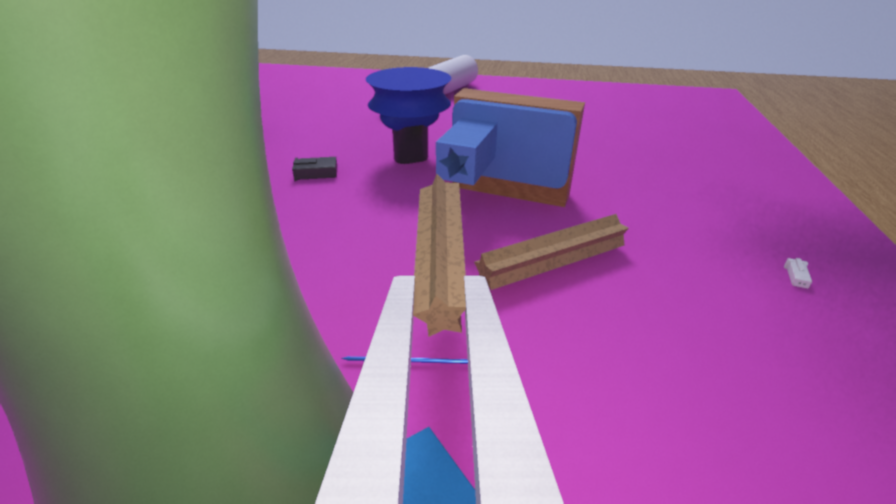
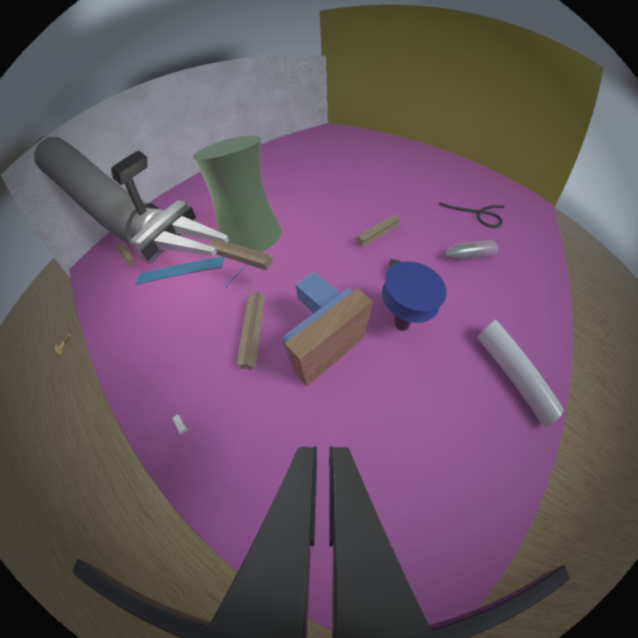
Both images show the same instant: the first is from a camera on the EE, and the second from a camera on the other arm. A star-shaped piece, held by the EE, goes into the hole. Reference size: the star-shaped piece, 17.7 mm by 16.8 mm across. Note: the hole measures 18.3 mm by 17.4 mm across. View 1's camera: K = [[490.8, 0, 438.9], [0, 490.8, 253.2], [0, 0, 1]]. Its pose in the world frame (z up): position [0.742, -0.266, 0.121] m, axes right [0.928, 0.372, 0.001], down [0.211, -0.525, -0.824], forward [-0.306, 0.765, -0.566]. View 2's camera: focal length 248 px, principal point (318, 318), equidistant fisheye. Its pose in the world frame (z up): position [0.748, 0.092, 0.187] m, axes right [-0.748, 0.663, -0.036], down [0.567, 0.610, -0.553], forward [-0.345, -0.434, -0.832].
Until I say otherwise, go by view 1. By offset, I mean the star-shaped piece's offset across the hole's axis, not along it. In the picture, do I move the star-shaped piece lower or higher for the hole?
Move it lower in the picture.
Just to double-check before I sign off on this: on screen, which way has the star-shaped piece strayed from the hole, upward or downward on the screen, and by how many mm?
Upward, 6.8 mm
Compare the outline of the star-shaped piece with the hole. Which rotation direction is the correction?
Counterclockwise
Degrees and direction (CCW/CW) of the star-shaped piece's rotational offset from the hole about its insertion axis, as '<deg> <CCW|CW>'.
8 CW
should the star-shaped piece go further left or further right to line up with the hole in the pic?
further left
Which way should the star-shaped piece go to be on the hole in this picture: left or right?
left
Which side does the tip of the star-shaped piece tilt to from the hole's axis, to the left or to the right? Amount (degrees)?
Left, 22°
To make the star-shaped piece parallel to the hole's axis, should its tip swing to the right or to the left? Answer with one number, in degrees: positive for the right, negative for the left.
22
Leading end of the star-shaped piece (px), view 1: (440, 191)
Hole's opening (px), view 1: (454, 163)
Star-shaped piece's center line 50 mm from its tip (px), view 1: (440, 255)
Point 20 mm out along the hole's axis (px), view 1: (441, 179)
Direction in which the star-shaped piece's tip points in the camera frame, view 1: [0.00, -0.57, 0.82]
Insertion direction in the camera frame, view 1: [0.37, -0.52, 0.77]
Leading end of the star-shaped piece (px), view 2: (269, 262)
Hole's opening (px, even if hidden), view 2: (305, 285)
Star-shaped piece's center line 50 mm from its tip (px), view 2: (233, 251)
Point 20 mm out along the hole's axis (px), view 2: (292, 274)
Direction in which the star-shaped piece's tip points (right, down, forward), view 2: [0.89, 0.35, -0.28]
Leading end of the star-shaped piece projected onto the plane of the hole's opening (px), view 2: (296, 286)
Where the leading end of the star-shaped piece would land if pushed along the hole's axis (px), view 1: (472, 154)
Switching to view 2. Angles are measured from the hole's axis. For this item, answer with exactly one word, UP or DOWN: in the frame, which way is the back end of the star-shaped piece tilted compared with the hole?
DOWN
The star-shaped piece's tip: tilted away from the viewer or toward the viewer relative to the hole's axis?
Away
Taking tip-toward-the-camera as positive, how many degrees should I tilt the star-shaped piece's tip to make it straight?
10 degrees
